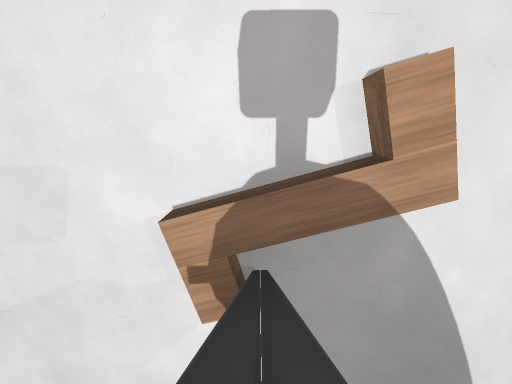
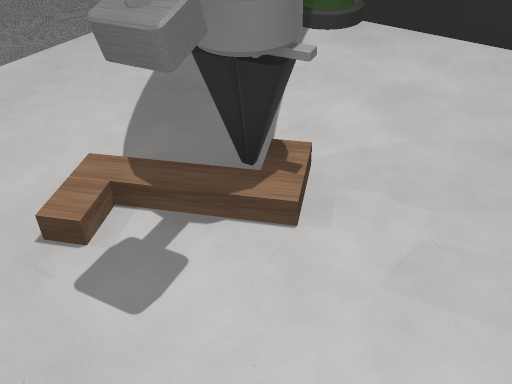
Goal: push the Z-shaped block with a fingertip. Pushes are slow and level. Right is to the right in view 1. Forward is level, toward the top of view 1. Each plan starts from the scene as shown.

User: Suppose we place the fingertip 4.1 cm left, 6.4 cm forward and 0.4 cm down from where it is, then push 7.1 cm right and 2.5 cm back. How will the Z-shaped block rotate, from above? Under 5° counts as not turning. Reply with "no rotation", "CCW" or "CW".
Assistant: CCW

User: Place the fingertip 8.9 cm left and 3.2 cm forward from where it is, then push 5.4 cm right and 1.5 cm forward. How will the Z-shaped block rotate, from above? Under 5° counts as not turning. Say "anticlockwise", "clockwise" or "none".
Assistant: none

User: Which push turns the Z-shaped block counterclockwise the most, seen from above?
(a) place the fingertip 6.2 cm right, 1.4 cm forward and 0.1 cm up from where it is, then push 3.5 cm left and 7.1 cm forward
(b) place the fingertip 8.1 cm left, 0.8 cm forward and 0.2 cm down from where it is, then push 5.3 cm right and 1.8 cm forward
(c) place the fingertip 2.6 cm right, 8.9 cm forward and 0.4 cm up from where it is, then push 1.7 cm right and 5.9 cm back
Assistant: (a)
